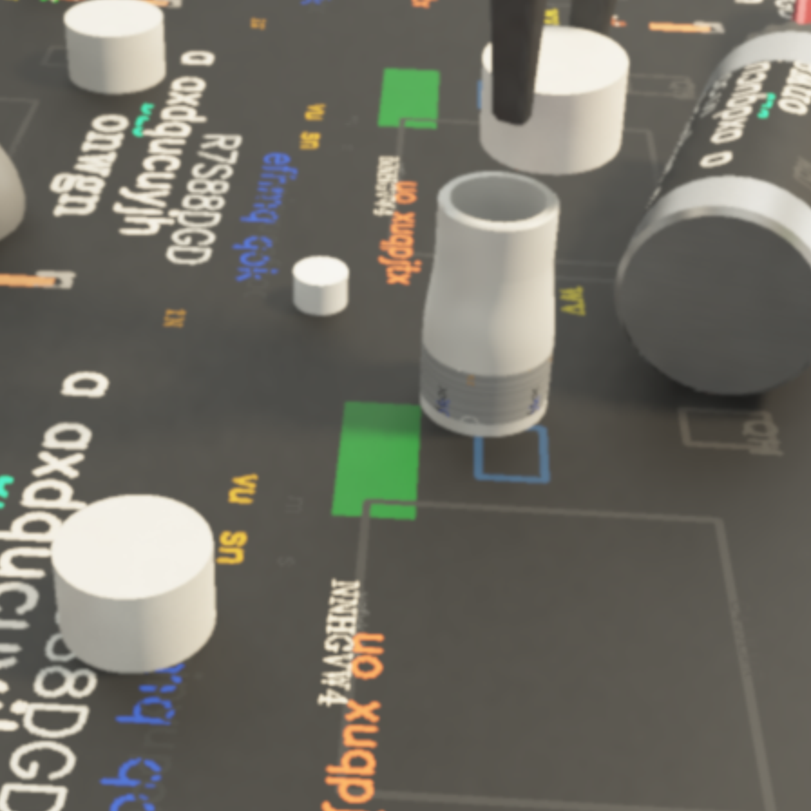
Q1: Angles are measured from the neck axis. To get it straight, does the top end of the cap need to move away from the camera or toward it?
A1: Away
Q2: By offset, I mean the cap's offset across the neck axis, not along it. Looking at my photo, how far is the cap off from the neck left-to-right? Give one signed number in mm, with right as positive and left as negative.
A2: +12.1 mm
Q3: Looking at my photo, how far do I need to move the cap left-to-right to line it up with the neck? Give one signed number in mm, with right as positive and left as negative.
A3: -12.1 mm
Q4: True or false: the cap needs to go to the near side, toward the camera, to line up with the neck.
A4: True
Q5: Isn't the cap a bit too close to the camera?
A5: No
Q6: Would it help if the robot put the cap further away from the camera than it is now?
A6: No
